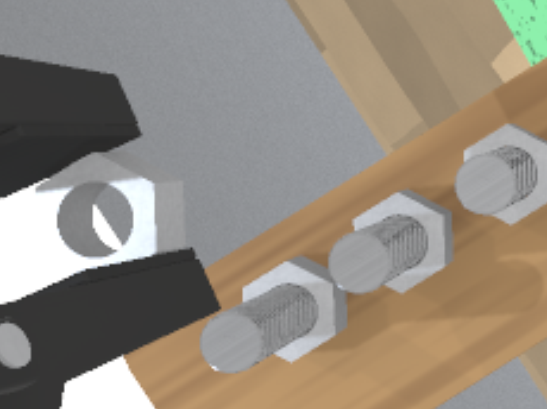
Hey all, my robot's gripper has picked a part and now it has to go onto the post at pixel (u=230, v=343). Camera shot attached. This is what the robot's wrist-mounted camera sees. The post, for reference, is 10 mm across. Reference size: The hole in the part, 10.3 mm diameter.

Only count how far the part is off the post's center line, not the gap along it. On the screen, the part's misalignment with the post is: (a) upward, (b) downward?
(a) upward
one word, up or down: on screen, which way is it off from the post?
up
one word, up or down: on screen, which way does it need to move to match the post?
down
